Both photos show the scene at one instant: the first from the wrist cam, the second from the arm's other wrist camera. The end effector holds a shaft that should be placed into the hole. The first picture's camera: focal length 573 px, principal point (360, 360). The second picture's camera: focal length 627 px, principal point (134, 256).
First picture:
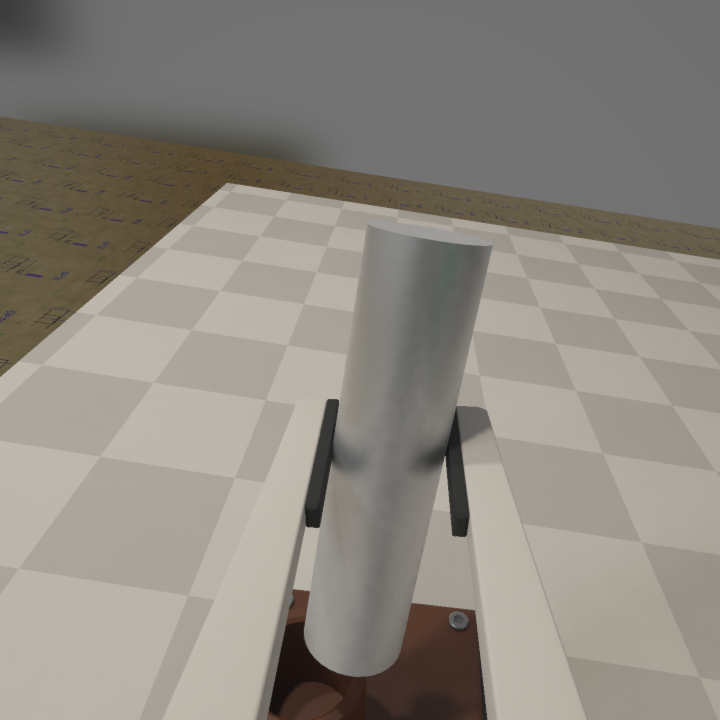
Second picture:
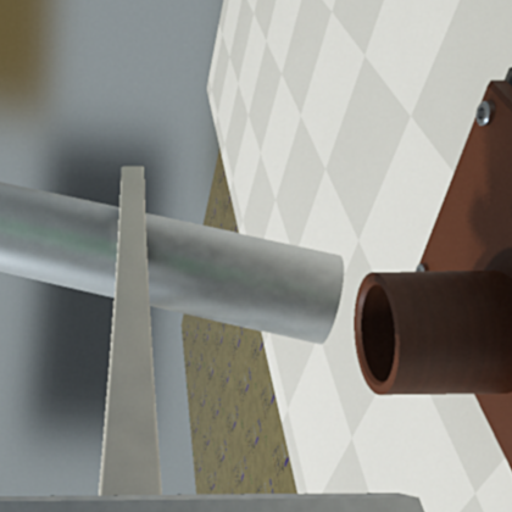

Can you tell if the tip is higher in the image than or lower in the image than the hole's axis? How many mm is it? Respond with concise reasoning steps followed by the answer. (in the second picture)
Tip at (329, 299), hole at (374, 332)
Gap along the axis ≈ 12.2 mm
Pushed straight in, it lands at (385, 298)
Its miss has a component of 33.9 px up in the image
Scale that way ≈ 4.55 px/mm
Offset = 33.9 / 4.55 = 7.5 mm
Answer: higher, 7.5 mm

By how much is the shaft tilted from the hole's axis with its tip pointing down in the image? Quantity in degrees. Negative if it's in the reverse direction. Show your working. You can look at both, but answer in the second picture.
Tip at (329, 299)
50 mm back along its center line: (104, 249)
If it were straight, that would be at (97, 302)
The difference has a component of 53.7 px up in the image
At about 4.54 px/mm, that's 53.7 / 4.54 = 11.8 mm
Its rear end leans asin(11.8 / 50) = 14° that way, so its tip points down in the image
Answer: 14

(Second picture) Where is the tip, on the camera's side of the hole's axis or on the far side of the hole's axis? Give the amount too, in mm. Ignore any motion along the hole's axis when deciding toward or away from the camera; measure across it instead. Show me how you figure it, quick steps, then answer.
The second picture: tip at (329, 299), hole at (374, 332)
The first picture: tip at (352, 634), hole at (302, 664)
Let g be the gap along the axis, d the offset away from the second picture's camera, and s the offset downward in the second picture
s ≈ -7.4 mm
In the second picture it looks 8.7 mm out along the axis: 0.94 g + 0.34 d + 0.01 s = 8.7
In the first picture it looks 4.1 mm out along the axis: 0.53 g + 0.72 d - 0.44 s = 4.1
Solving: g = 12.1 mm, d = -7.8 mm
Answer: camera's side, 7.8 mm

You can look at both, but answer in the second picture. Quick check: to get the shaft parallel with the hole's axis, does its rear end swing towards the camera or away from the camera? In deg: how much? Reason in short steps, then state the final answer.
If it were straight, the shaft would be seen about 73° from end-on
It's seen about 77° from end-on
Its rear end leans 77 - 73 = 4° away from the camera, so its tip points towards the camera
Answer: towards, 4 deg

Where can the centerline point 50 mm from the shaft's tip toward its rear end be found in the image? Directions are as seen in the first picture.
(396, 409)

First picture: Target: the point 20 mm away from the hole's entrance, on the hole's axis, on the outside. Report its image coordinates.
(298, 604)

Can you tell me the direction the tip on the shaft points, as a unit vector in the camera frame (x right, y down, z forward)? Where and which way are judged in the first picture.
[-0.15, 0.93, 0.32]

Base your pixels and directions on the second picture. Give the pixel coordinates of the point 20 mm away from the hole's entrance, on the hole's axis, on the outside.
(285, 334)

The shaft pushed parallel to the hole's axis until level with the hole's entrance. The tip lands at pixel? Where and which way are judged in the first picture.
(352, 670)

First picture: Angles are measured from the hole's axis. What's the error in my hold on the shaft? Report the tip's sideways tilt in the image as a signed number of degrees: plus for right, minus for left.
-9°

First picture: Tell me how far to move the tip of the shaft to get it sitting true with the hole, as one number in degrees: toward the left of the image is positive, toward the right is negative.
-9°
